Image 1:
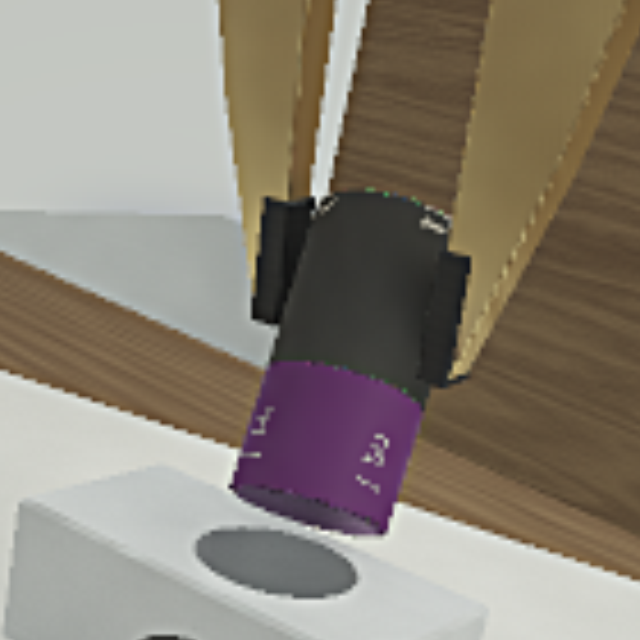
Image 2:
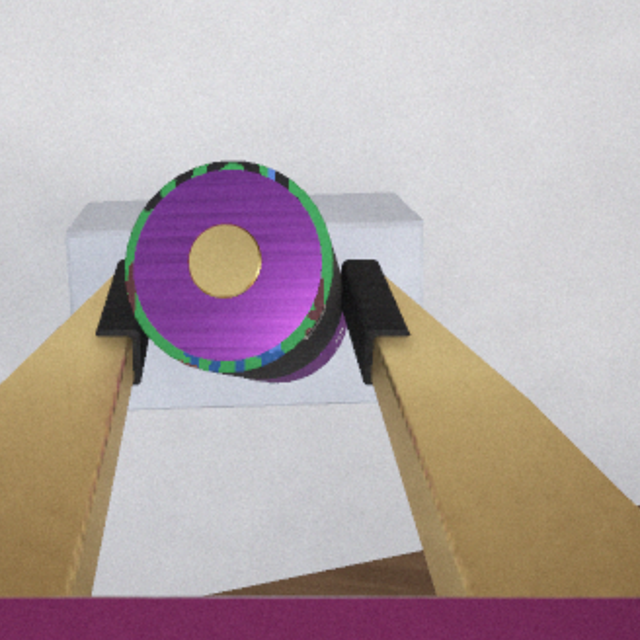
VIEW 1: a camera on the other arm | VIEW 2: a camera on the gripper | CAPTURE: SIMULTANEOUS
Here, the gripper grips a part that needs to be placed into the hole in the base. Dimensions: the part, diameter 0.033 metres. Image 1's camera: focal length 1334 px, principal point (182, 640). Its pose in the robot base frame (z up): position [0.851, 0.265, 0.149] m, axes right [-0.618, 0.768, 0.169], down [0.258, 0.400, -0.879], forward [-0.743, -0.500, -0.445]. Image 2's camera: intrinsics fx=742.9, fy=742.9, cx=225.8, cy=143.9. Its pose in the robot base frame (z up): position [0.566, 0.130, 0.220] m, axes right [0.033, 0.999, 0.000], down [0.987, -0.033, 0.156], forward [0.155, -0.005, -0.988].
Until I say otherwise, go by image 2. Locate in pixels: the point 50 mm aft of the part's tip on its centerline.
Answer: (238, 272)
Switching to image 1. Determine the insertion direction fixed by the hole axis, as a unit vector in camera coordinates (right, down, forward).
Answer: [-0.17, 0.88, 0.45]
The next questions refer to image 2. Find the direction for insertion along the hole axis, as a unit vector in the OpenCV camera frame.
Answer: [0.00, -0.16, 0.99]
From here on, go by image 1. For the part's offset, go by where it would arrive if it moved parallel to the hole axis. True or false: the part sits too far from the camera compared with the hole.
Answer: True
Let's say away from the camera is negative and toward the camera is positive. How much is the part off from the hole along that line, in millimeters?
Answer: -5.2 mm
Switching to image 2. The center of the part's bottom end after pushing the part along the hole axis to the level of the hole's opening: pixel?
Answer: (274, 293)
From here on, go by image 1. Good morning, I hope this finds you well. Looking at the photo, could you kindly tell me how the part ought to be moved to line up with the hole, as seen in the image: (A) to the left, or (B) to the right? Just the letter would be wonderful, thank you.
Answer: A
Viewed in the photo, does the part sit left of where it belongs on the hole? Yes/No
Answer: No
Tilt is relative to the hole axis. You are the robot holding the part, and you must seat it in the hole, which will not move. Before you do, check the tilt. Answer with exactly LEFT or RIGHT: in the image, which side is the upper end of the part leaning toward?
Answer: RIGHT
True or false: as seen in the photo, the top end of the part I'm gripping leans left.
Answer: False
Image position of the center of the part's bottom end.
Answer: (306, 512)
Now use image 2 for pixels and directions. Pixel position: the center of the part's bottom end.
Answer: (277, 308)
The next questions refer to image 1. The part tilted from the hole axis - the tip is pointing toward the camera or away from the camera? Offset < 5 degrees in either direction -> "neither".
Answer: toward
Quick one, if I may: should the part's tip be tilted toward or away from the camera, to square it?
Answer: Away
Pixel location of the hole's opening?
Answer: (276, 560)
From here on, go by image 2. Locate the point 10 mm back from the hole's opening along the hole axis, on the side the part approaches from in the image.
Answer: (274, 335)
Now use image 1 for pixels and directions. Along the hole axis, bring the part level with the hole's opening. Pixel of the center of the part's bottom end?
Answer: (297, 555)
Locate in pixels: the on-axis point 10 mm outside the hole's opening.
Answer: (286, 515)
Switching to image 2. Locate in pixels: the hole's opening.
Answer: (271, 318)
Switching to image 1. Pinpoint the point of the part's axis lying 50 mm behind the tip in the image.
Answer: (379, 278)
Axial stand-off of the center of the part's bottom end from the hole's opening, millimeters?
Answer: 9.5 mm
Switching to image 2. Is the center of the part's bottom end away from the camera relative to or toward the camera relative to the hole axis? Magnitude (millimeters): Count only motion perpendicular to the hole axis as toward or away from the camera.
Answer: toward, 6.3 mm
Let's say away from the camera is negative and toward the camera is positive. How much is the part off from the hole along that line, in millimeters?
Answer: +6.3 mm
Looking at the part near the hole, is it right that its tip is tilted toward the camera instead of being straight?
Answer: No
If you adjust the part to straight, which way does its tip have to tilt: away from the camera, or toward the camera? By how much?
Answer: Toward the camera, 29 degrees
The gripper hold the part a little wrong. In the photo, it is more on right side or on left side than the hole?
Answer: Right side
